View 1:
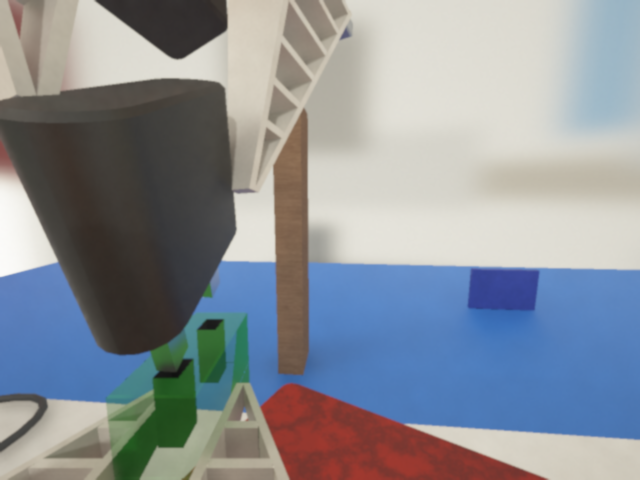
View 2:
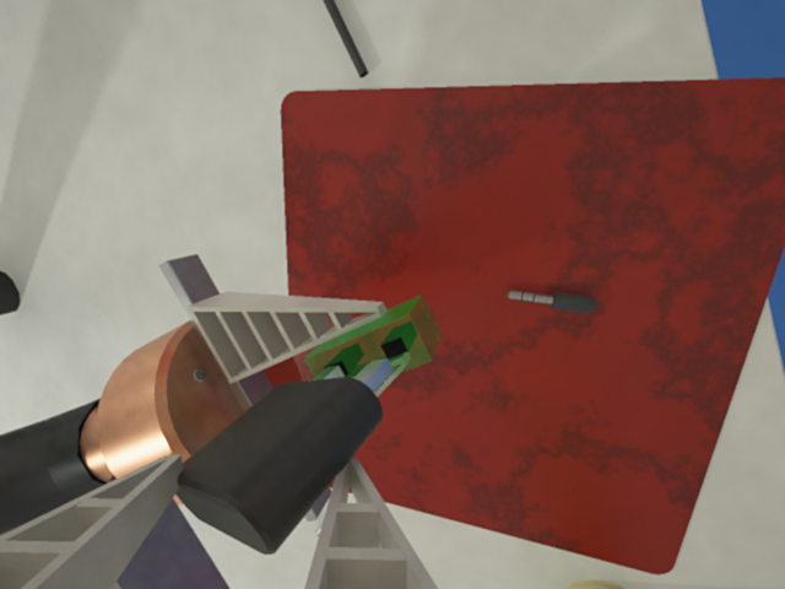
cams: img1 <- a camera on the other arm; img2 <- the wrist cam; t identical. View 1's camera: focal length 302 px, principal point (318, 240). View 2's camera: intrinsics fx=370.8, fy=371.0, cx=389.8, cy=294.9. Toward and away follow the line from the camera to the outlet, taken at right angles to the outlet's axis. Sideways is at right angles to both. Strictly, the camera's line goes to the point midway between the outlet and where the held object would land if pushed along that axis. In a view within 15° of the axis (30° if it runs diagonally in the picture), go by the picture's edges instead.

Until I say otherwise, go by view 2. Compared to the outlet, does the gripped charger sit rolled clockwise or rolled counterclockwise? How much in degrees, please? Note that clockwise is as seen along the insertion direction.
1° clockwise
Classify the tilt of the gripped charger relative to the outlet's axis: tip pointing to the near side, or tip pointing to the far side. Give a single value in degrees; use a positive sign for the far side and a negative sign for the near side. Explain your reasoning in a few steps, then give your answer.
If it were straight, the gripped charger would be seen about 33° from end-on
It's seen about 56° from end-on
Its back end leans 56 - 33 = 23° to the far side, so its tip points to the near side
Final answer: -23
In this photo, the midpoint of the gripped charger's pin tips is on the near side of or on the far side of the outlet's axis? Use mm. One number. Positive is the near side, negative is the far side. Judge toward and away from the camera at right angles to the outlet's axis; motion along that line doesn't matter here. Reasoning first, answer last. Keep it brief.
View 2: tip at (358, 367), outlet at (364, 360)
View 1: tip at (193, 320), outlet at (195, 342)
Let g be the gap along the axis, d the offset away from view 2's camera, and s the offset to the right in view 2
s ≈ 0.0 mm
In view 2 it looks 2.9 mm out along the axis: 0.52 g + 0.85 d = 2.9
In view 1 it looks 5.1 mm out along the axis: 0.91 g - 0.42 d + 0.03 s = 5.1
Solving: g = 5.6 mm, d = 0.0 mm
Final answer: 0.0
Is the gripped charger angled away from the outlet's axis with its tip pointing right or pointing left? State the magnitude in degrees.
7° right
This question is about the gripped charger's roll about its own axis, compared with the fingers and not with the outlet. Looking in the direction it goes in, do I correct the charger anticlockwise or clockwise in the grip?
clockwise
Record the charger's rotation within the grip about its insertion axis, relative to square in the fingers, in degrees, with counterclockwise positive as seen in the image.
+33°
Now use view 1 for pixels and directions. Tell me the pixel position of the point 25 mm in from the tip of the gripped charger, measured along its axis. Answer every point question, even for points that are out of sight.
(175, 232)
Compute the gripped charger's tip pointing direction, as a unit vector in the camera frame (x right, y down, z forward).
[-0.07, 0.85, 0.52]
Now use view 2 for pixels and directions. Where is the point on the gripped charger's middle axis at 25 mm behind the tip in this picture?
(299, 425)
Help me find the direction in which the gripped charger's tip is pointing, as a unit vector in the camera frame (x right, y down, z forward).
[0.54, -0.45, 0.71]
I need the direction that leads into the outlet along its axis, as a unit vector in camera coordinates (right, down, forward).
[0.25, -0.26, 0.93]
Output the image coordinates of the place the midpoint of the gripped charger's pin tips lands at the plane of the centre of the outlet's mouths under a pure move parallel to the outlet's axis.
(364, 359)
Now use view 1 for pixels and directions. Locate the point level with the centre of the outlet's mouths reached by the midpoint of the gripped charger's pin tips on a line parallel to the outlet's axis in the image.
(195, 342)
